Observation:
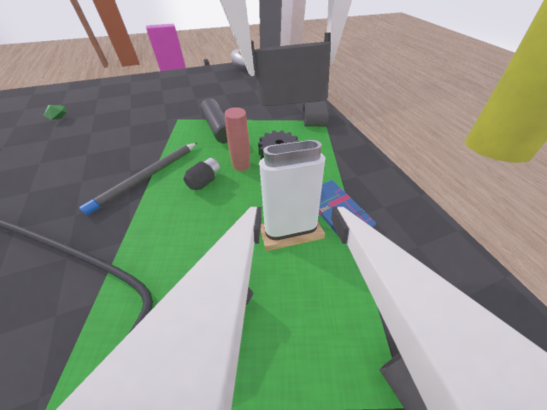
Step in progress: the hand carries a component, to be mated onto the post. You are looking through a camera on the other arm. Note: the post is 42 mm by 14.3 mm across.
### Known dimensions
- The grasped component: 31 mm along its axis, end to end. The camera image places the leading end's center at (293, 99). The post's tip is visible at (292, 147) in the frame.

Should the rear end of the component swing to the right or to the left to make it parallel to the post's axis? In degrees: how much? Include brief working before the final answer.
Leading end at (293, 99)
30 mm back along its center line: (291, 48)
If it were straight, that would be at (294, 48)
The difference has a component of 2.7 px to the left
At about 1.62 px/mm, that's 2.7 / 1.62 = 1.7 mm
Its rear end leans asin(1.7 / 30) = 3° that way, so its leading end points to the right
Answer: right, 3 deg
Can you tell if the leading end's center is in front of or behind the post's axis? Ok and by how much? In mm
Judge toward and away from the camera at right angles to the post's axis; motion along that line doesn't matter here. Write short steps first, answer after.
Leading end at (293, 99), post at (292, 147)
Gap along the axis ≈ 26.1 mm
Pushed straight on, it lands at (292, 135)
Its miss has a component of 11.3 px away from the viewer
Scale that way ≈ 0.57 px/mm
Offset = 11.3 / 0.57 = 19.8 mm
Answer: behind, 19.8 mm
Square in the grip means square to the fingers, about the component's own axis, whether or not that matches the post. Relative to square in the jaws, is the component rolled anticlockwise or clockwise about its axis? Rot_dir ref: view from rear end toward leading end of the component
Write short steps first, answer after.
Across its leading end, its midline runs from (259, 102) to (327, 96)
Square in the fingers, that would run from (260, 105) to (324, 94)
So it's rolled about 15° clockwise
Answer: clockwise
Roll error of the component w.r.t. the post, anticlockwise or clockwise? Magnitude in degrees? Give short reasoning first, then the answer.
Across its leading end, its midline runs from (259, 102) to (327, 96)
Matched to the post, that would run from (260, 105) to (324, 94)
So it's rolled about 15° clockwise
Answer: clockwise, 15 deg
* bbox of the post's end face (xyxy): [263, 140, 321, 154]
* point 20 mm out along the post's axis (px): (293, 118)
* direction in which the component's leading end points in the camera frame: [0.09, 0.77, 0.63]
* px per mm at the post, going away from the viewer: 0.6
